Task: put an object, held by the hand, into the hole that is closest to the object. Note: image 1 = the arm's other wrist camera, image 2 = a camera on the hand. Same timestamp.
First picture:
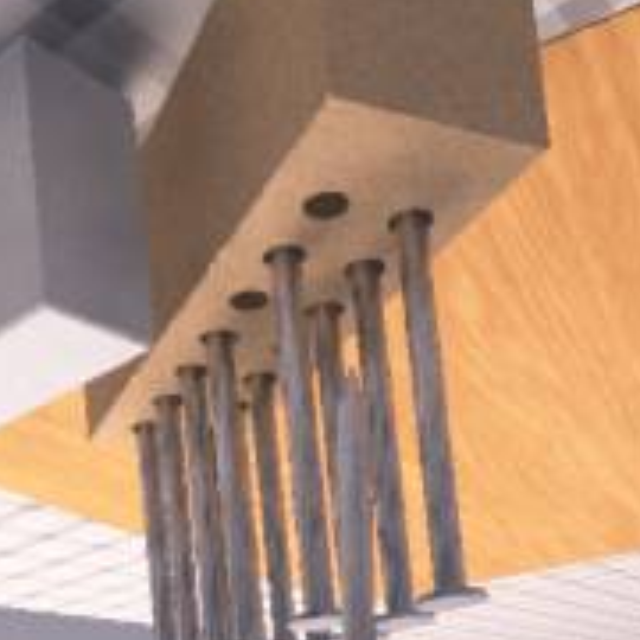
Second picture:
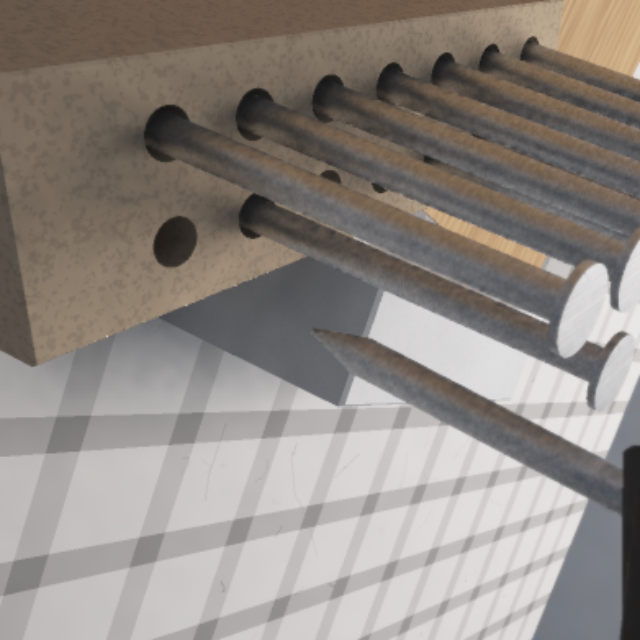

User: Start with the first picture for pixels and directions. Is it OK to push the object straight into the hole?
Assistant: No. Swing the object's tail end 4.2° right, pivoting on its leading end. Move the object 1 mm left and 3 mm to the far side. Then guide it straight in.
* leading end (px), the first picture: [351, 367]
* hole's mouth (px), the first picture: [326, 205]
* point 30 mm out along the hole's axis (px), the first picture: [350, 447]
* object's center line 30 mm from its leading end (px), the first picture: [358, 621]
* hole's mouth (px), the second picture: [175, 242]
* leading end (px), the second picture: [312, 330]
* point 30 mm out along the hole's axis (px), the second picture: [400, 346]
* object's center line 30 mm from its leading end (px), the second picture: [568, 464]
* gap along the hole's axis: 22 mm
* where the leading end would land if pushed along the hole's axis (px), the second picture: [153, 254]
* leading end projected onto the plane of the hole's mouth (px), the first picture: [332, 190]
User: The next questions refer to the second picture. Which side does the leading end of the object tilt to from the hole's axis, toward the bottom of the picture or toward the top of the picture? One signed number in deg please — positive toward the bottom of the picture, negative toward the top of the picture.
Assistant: -2.1
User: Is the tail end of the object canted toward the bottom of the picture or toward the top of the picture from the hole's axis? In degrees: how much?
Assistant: down, 2.1°
